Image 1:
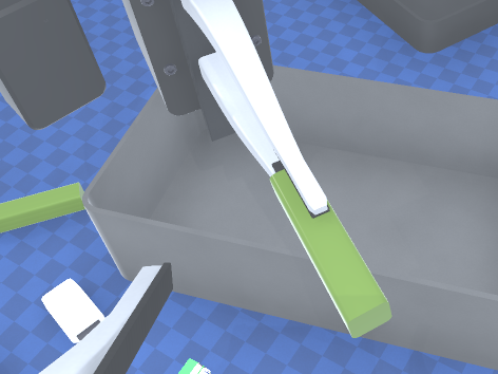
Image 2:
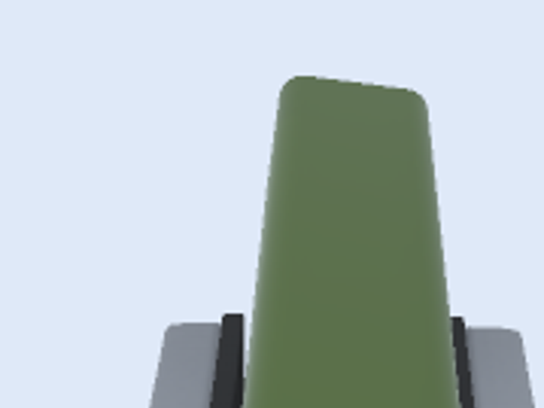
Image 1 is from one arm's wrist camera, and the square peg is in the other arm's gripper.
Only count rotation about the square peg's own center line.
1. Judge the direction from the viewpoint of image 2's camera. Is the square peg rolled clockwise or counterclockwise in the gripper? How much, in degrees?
Clockwise, 7°
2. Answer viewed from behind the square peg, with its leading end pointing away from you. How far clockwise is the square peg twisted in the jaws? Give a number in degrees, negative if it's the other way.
7
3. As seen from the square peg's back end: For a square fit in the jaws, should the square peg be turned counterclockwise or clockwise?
Counterclockwise
